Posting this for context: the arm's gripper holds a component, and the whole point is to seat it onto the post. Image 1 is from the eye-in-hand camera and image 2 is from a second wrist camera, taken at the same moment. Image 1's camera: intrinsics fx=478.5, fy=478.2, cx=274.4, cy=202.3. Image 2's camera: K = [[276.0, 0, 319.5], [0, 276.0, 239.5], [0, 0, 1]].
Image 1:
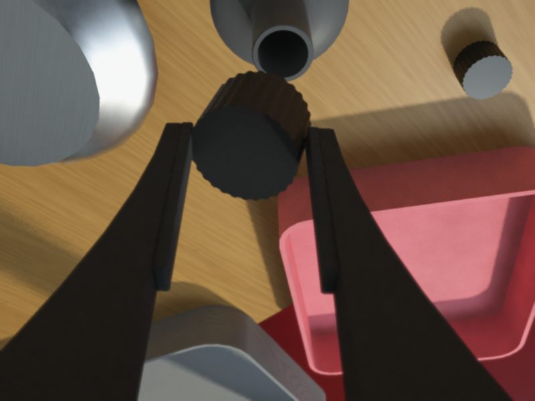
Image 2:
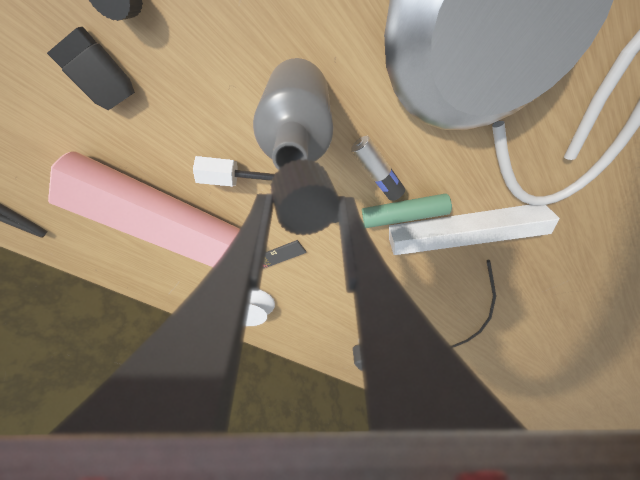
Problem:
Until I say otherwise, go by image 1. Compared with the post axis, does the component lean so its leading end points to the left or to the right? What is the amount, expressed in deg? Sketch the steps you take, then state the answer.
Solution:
Leading end at [261, 118]
10 mm back along its center line: [247, 147]
If it were straight, that would be at [261, 151]
The difference has a component of 13.6 px to the left
At about 5.84 px/mm, that's 13.6 / 5.84 = 2.3 mm
Its rear end leans asin(2.3 / 10) = 13° that way, so its leading end points to the right
Answer: 13° right

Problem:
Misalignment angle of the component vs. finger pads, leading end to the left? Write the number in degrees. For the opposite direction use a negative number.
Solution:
-14

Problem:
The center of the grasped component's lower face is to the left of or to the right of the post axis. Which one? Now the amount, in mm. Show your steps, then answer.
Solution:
Leading end at [261, 118], post at [282, 54]
Gap along the axis ≈ 21.5 mm
Pushed straight on, it lands at [261, 63]
Its miss has a component of 21.7 px to the left
Scale that way ≈ 4.59 px/mm
Offset = 21.7 / 4.59 = 4.7 mm
Answer: 4.7 mm left

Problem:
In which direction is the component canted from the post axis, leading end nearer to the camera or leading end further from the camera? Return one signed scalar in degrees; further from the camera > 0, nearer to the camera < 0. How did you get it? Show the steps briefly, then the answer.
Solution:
Leading end at [261, 118]
10 mm back along its center line: [247, 147]
If it were straight, that would be at [261, 151]
The difference has a component of 3.4 px nearer to the camera
At about 4.69 px/mm, that's 3.4 / 4.69 = 0.7 mm
Its rear end leans asin(0.7 / 10) = 4° that way, so its leading end points further from the camera
Answer: 4

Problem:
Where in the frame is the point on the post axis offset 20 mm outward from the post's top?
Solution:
[286, 104]

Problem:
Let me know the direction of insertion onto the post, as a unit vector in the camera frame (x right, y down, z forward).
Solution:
[-0.02, -0.69, 0.72]

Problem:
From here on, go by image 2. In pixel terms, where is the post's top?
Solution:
[290, 159]

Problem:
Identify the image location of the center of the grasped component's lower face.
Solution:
[300, 185]

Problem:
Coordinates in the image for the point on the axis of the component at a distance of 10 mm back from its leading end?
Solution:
[307, 205]

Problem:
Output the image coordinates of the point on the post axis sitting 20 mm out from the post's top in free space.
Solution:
[286, 188]

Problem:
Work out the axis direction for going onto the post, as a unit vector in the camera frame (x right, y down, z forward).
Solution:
[-0.02, -0.69, 0.73]

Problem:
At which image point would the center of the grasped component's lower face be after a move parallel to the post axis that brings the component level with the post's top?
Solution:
[302, 154]

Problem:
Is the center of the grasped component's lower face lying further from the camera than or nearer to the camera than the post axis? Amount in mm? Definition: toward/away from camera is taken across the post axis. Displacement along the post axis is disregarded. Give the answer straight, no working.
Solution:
2.5 mm nearer
